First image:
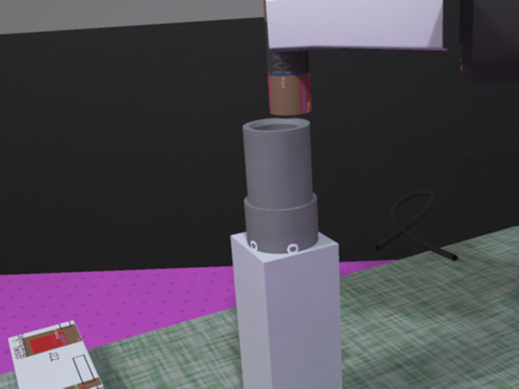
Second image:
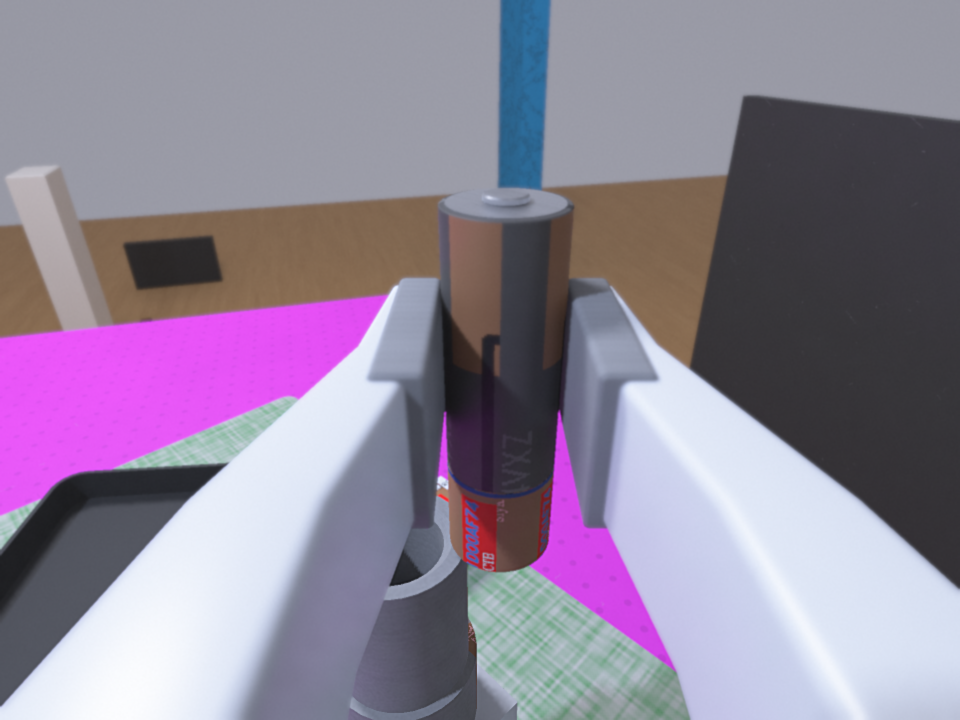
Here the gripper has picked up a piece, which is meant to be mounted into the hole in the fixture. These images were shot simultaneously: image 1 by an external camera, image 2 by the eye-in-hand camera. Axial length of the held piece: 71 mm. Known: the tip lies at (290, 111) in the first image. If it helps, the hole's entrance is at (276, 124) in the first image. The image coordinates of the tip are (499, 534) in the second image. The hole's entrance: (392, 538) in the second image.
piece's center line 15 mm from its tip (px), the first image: (289, 82)
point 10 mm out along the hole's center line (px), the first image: (274, 103)
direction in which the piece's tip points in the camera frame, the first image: [0.07, 0.95, 0.31]
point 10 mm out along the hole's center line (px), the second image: (389, 502)
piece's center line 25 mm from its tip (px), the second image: (501, 438)
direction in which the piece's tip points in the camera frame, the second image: [0.00, 0.87, 0.49]
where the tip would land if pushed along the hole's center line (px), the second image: (499, 539)
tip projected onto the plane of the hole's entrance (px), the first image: (291, 114)
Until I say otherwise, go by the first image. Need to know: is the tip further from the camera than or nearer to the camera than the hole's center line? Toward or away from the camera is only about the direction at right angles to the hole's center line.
further
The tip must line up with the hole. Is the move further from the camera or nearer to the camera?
nearer
